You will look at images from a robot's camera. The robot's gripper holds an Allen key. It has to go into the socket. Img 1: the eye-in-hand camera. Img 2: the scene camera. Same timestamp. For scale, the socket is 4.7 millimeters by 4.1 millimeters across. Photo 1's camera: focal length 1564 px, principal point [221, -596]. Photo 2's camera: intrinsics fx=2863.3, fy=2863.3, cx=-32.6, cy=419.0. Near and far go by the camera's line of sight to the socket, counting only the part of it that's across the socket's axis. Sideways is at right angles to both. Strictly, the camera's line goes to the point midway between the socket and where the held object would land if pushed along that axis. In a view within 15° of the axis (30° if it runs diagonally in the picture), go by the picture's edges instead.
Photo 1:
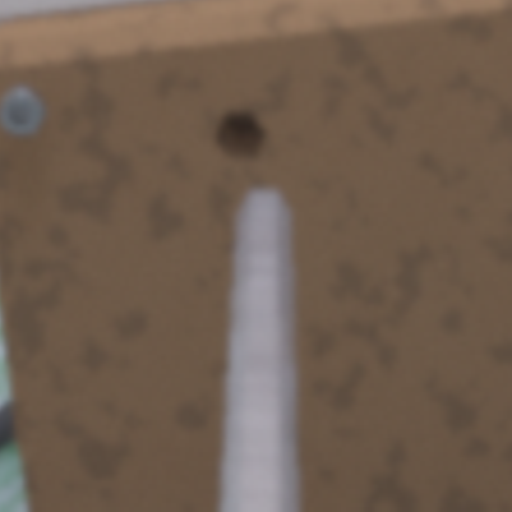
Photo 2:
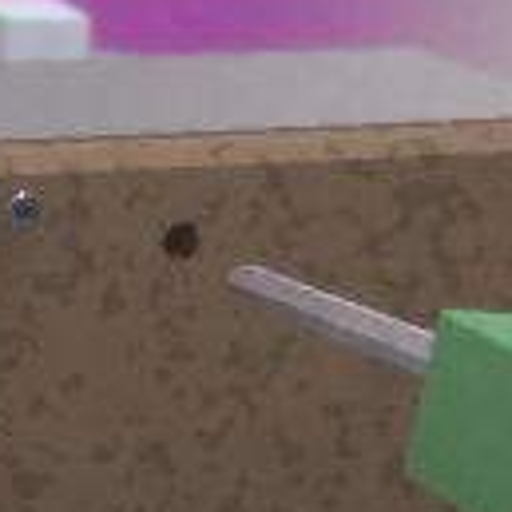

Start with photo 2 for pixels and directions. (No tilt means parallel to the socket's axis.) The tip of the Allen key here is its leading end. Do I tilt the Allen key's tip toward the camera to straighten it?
No.
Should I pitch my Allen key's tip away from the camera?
Yes.
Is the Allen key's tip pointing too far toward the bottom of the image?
Yes
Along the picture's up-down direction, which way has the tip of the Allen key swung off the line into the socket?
Downward
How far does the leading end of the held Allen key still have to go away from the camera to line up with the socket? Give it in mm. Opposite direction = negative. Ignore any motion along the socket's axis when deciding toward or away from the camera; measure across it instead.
-3
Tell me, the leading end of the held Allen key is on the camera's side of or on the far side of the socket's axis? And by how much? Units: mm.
Far side, 3 mm
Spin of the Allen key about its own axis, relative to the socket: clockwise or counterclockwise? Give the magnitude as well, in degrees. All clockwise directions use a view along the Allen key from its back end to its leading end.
Clockwise, 9°
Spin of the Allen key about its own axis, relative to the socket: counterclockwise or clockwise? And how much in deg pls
Clockwise, 9°
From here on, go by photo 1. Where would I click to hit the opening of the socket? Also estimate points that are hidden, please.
[240, 136]
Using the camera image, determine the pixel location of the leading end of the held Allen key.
[264, 212]
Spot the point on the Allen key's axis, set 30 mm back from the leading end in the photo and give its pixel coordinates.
[261, 426]
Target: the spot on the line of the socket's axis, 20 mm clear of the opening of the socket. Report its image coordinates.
[216, 256]
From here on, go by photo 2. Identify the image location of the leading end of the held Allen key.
[242, 281]
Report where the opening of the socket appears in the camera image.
[180, 242]
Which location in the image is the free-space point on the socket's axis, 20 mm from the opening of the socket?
[262, 288]
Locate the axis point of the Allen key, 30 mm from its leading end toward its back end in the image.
[400, 343]
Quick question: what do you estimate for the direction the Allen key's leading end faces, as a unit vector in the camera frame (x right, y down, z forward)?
[-0.42, -0.24, 0.88]
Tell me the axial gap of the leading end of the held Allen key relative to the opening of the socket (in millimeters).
10 mm
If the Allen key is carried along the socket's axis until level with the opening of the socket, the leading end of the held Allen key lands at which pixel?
[201, 258]
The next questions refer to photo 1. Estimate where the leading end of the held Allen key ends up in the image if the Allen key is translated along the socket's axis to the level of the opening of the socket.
[272, 155]
